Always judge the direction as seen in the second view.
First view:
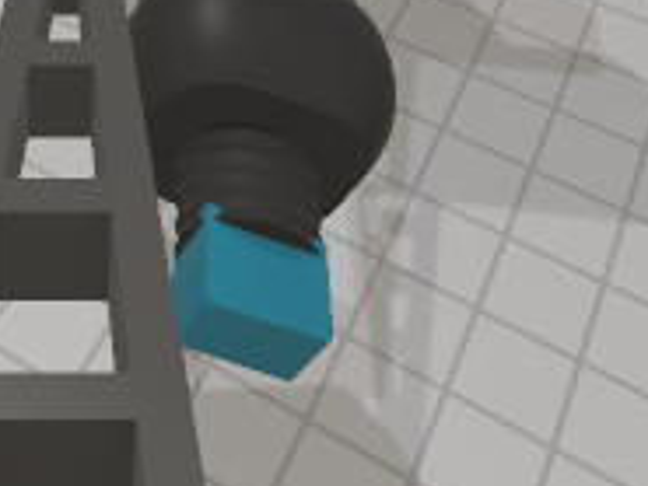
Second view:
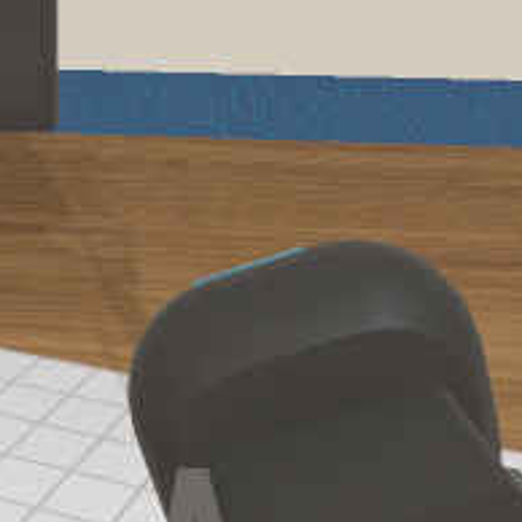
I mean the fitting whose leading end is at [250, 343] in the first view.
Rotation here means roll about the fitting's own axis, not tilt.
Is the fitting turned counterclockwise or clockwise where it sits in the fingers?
counterclockwise
